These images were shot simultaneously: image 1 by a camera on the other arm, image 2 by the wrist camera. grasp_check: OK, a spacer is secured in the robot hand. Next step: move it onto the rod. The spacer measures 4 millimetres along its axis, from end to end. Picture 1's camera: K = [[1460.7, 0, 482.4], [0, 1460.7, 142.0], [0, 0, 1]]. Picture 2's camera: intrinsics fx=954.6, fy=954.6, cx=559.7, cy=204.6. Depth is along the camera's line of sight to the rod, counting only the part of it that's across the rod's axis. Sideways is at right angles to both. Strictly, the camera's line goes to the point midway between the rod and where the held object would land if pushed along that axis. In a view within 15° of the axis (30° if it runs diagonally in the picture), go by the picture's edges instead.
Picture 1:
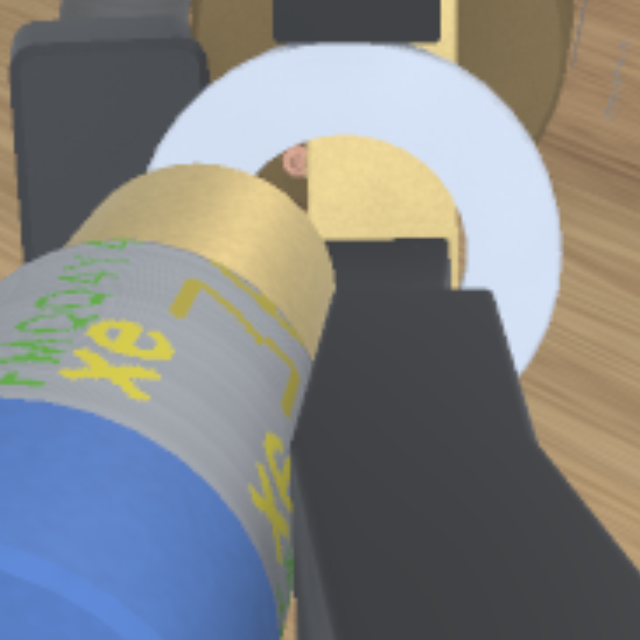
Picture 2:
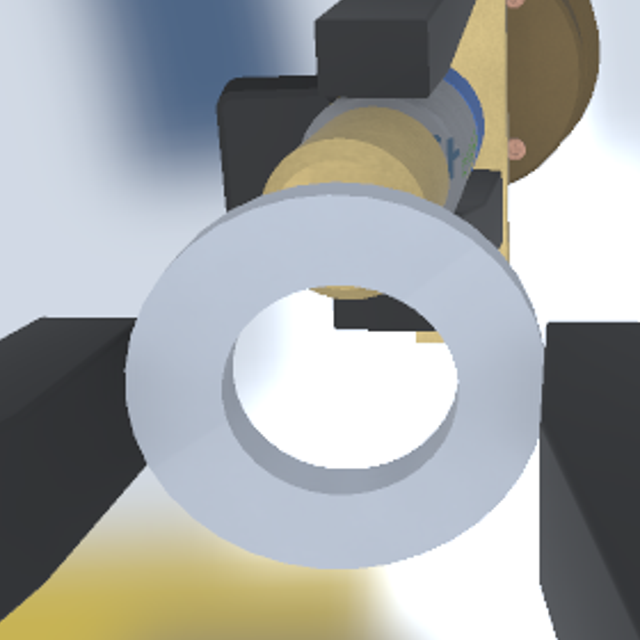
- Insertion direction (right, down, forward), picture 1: [0.00, 0.25, -0.97]
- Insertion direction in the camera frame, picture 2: [0.01, -0.28, 0.96]
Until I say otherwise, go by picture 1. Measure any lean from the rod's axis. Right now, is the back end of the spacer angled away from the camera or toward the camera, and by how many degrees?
Away from the camera, 5.6 degrees
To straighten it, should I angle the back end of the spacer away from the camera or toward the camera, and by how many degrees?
Toward the camera, 5.6 degrees
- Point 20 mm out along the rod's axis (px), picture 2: [290, 293]
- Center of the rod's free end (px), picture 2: [340, 226]
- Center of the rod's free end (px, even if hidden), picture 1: [208, 281]
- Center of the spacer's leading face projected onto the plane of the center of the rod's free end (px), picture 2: [384, 296]
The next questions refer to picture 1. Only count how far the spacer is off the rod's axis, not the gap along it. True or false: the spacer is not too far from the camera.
False
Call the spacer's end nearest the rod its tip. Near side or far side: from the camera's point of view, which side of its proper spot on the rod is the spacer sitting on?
Far side
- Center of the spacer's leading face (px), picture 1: [346, 254]
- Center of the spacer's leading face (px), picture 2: [347, 371]
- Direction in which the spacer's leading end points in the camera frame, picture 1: [-0.01, 0.15, -0.99]
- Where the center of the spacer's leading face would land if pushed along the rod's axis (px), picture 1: [323, 337]
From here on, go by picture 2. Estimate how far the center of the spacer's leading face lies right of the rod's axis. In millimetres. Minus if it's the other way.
8.2
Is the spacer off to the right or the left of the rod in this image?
The right
